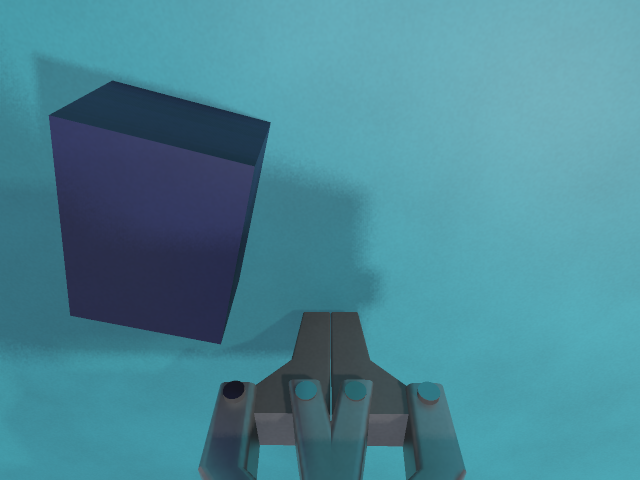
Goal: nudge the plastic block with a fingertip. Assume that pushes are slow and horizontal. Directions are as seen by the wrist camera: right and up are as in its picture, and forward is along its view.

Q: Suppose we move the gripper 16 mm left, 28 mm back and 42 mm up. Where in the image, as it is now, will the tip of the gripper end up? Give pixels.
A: [253, 149]

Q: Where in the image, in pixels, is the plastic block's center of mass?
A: [169, 219]

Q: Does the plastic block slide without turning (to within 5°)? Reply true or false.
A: false
